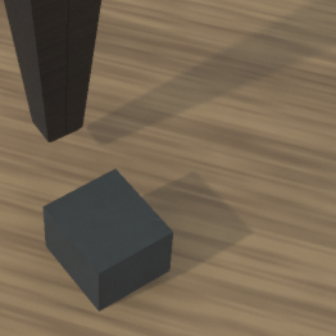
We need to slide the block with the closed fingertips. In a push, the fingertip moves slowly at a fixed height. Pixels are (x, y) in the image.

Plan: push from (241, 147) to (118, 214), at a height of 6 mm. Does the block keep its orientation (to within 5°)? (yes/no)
no
